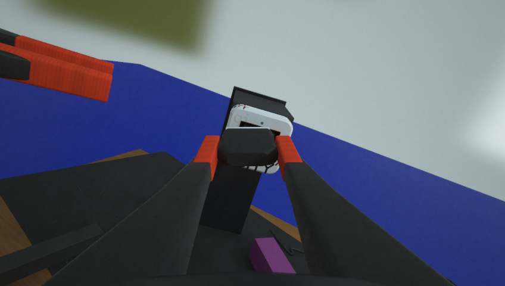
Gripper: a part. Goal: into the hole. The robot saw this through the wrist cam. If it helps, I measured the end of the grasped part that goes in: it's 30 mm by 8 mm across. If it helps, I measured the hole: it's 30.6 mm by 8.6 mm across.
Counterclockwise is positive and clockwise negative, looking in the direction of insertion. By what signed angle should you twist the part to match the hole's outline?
-16.5°
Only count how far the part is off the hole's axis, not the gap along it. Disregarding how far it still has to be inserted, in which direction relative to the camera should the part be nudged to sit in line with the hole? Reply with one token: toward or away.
away
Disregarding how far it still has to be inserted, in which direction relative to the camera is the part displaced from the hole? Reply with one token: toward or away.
toward
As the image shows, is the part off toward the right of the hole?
No
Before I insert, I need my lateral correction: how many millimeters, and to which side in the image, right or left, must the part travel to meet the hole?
8.3 mm, right
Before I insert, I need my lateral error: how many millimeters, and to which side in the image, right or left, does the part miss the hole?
8.3 mm, left
